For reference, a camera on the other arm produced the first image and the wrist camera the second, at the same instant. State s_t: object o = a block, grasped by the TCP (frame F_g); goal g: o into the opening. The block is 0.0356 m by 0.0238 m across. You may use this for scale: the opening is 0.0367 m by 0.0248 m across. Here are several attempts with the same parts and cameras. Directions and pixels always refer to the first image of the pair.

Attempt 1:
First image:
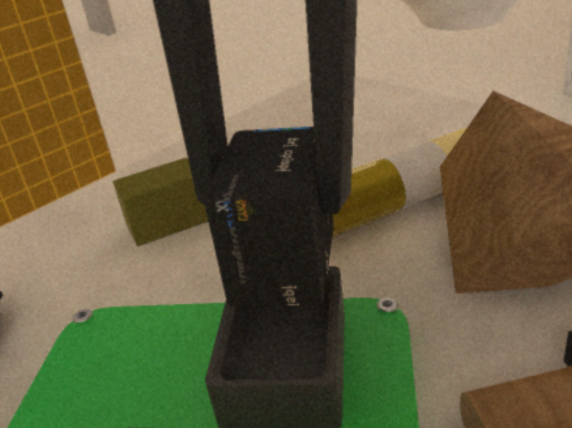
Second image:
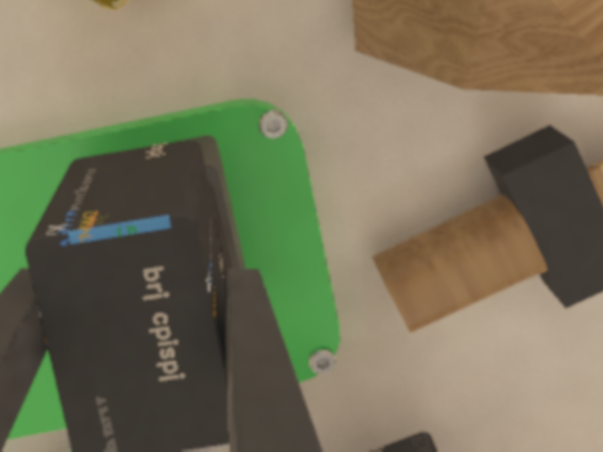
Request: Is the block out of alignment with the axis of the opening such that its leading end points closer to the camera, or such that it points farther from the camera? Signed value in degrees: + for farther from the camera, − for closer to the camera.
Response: -0.9
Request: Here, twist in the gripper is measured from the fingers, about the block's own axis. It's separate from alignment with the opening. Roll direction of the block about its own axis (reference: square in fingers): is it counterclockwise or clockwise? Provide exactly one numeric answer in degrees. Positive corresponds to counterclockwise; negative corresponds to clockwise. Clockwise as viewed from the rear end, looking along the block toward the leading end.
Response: +10.2

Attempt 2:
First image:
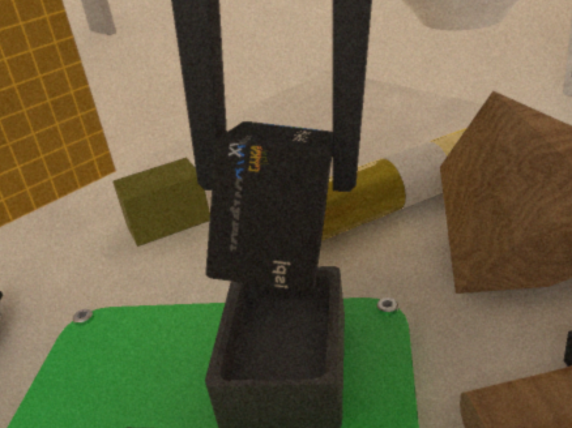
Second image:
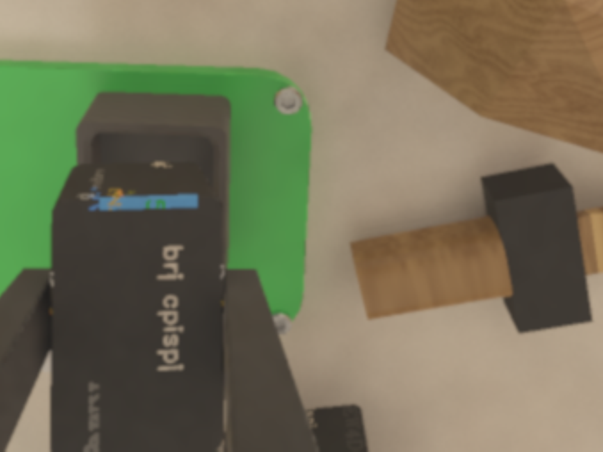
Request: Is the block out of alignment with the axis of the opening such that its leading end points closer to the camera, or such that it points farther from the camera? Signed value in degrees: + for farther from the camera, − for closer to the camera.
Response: -16.2
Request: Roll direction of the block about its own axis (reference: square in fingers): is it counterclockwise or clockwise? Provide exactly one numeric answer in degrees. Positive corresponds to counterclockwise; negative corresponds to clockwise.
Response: +0.6

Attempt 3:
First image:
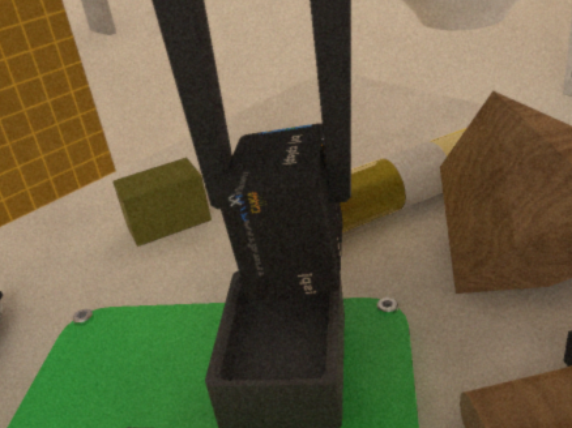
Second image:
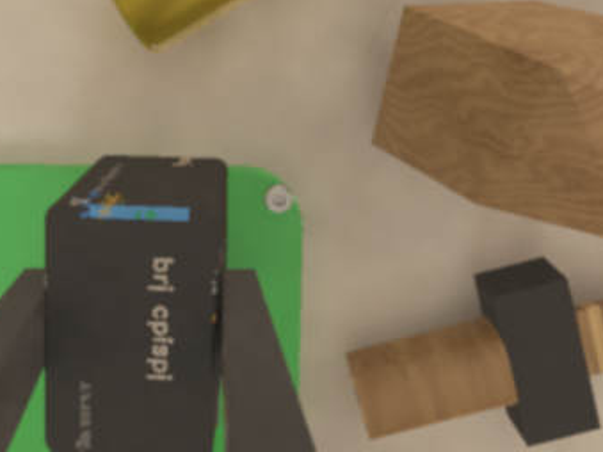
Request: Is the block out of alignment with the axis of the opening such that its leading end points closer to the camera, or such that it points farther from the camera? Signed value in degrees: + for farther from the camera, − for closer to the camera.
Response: -4.1
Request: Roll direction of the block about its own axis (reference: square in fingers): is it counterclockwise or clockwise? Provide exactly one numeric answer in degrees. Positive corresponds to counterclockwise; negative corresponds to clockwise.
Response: -0.1

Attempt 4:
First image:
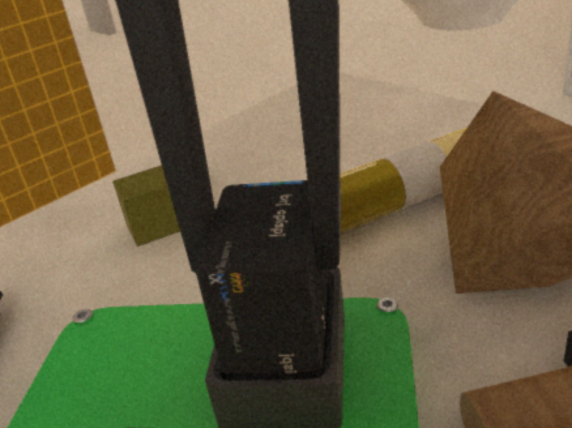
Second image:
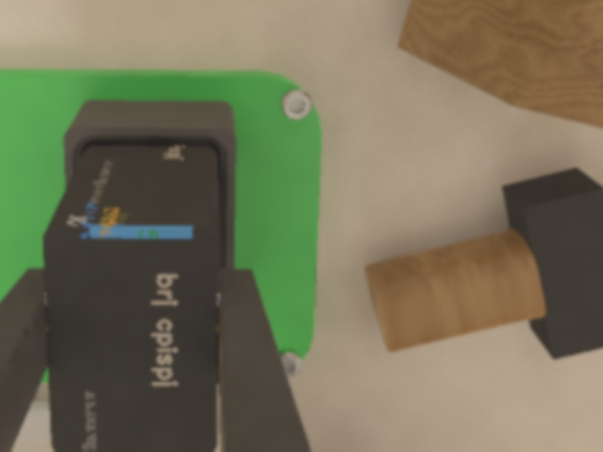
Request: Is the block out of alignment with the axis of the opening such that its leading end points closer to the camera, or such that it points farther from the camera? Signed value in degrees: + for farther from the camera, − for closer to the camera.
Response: 0.0
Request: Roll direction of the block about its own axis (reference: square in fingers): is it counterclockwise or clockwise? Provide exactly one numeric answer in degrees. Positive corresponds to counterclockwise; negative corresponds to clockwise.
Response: 0.0

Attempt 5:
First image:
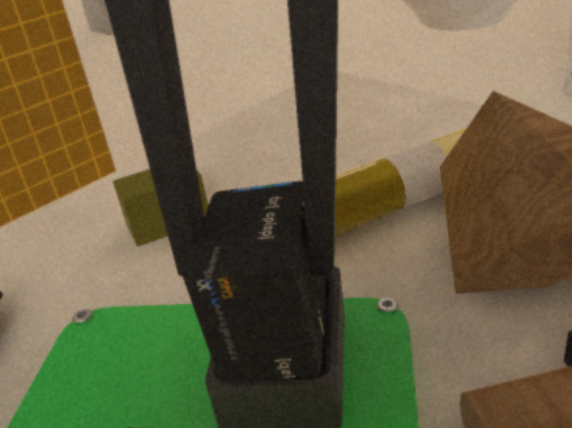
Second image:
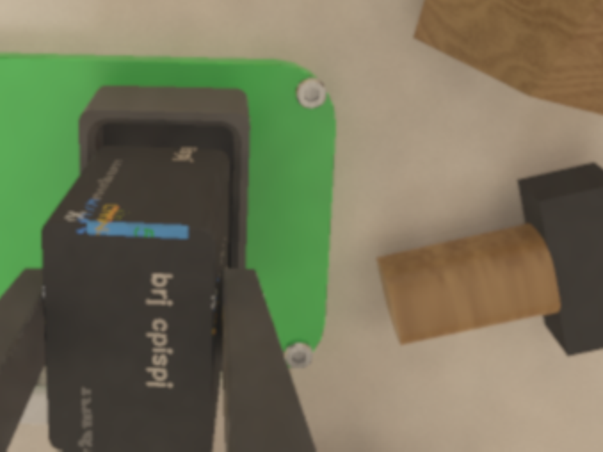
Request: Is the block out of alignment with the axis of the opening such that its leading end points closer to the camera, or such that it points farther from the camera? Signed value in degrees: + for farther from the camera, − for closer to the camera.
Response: -1.5
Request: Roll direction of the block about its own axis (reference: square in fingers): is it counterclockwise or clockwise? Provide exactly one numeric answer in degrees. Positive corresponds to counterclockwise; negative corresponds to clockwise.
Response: 0.0

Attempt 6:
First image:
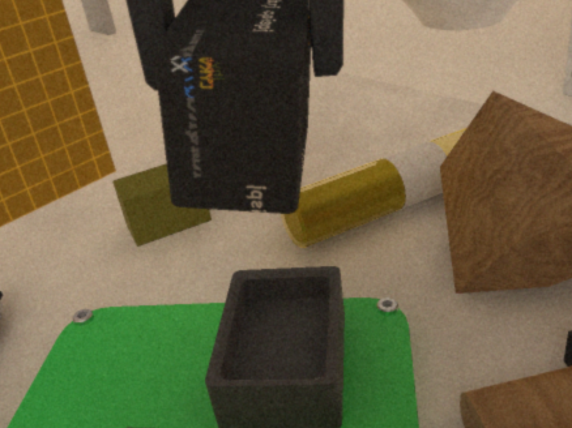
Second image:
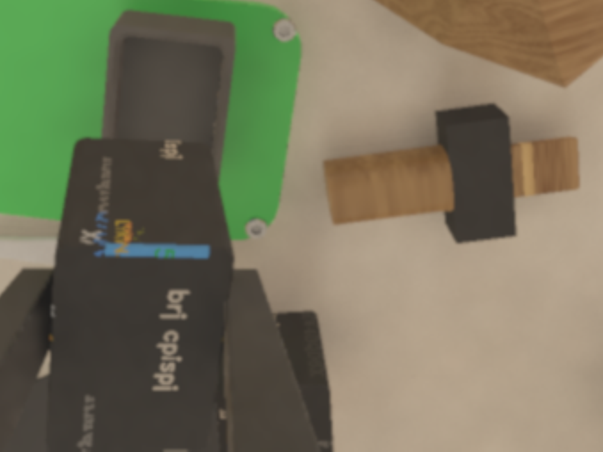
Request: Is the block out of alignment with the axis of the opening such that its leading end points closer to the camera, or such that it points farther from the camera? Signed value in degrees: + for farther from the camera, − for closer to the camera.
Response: +5.0
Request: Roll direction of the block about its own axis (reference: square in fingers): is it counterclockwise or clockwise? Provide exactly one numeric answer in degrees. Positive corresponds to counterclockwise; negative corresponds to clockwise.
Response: -5.7
